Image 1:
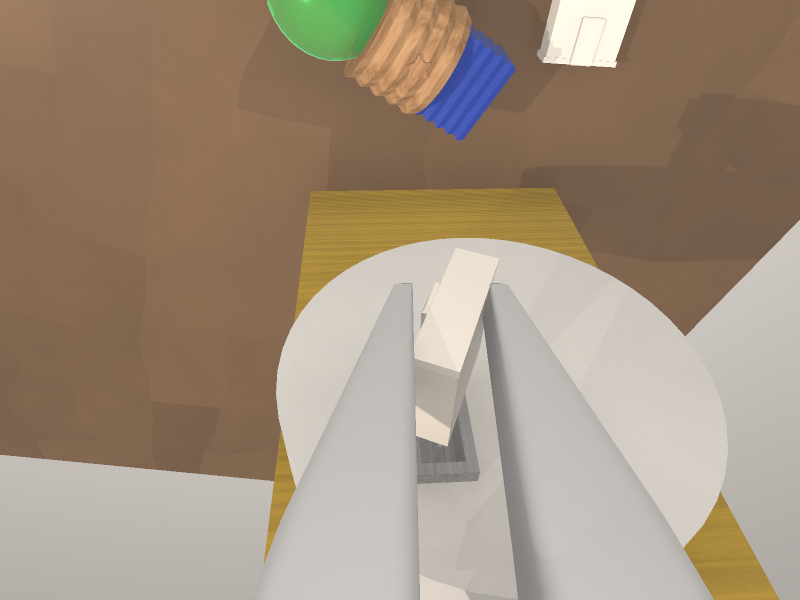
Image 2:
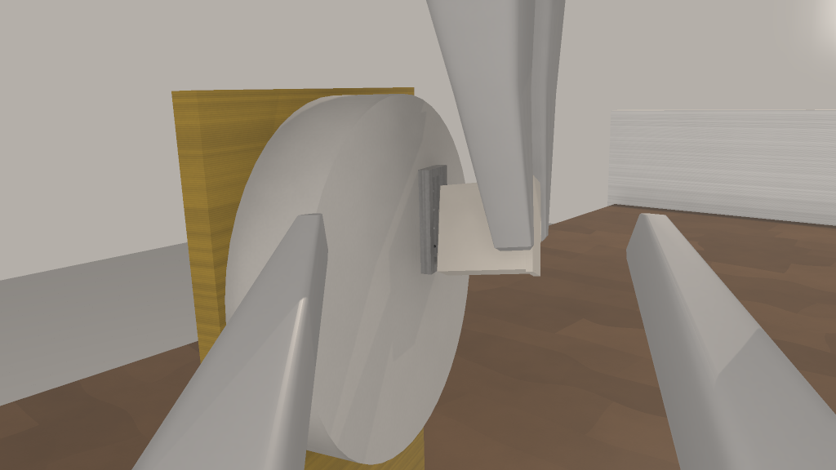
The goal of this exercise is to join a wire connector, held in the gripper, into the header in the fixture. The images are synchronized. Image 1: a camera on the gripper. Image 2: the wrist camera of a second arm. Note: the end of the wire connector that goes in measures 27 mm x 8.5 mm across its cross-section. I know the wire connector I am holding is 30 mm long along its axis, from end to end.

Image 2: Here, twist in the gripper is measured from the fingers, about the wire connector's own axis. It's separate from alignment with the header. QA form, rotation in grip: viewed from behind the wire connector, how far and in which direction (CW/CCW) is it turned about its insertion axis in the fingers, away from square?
20° CW
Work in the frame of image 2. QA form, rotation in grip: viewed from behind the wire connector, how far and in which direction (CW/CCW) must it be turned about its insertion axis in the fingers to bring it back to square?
20° CCW
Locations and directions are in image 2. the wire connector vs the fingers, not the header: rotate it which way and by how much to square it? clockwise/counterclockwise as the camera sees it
counterclockwise, 20°
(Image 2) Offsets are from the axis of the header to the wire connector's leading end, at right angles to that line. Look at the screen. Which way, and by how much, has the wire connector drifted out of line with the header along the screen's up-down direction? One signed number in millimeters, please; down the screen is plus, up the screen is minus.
+3.6 mm
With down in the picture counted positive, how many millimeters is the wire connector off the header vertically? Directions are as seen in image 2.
3.6 mm
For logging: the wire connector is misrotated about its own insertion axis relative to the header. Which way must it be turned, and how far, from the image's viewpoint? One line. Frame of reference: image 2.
counterclockwise 24 degrees
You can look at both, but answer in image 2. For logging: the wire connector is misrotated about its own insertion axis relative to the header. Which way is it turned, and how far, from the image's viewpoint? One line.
clockwise 24 degrees
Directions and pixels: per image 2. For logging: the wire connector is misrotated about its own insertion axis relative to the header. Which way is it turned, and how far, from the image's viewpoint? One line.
clockwise 24 degrees
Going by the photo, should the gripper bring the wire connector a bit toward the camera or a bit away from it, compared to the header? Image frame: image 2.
A bit away from the camera, 1.9 mm.
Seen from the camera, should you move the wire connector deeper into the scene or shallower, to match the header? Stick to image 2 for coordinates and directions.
Deeper
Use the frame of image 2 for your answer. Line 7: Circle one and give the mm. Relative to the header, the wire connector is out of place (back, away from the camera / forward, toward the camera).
Forward, toward the camera, 1.9 mm
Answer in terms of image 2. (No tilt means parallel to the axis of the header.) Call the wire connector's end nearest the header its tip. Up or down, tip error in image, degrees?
Down 7°
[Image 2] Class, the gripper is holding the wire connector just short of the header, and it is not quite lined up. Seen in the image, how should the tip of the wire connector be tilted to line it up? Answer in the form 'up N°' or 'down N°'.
up 7°
